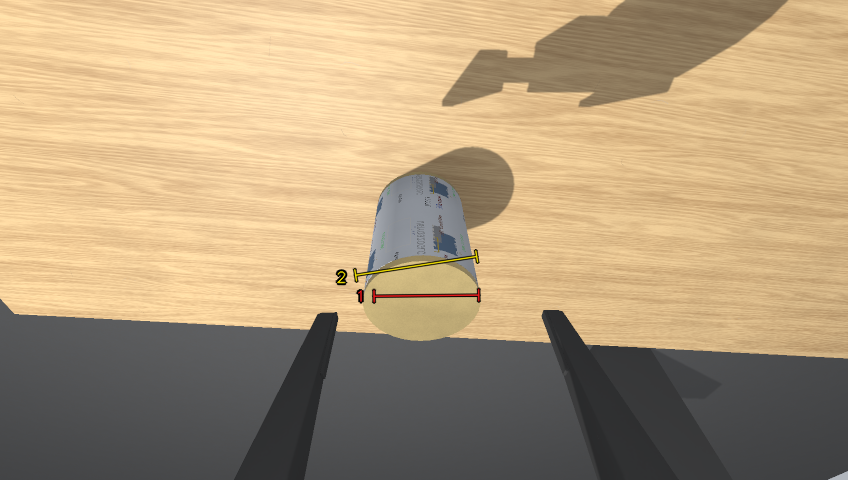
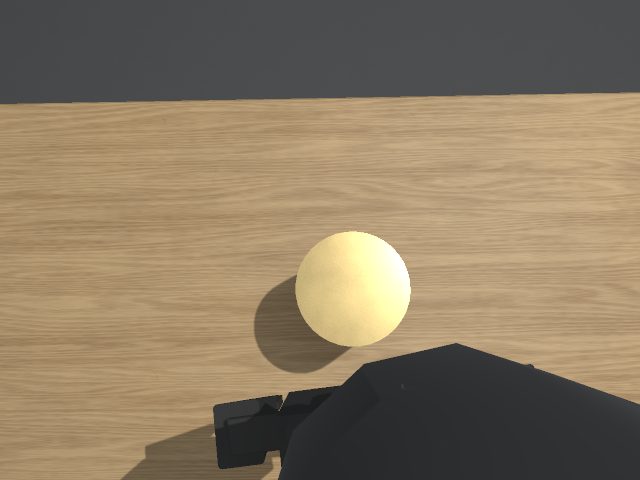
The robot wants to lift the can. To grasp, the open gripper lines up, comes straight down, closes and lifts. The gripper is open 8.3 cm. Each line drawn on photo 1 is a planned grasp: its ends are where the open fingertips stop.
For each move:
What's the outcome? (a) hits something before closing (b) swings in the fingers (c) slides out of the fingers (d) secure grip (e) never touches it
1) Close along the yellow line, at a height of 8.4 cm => d
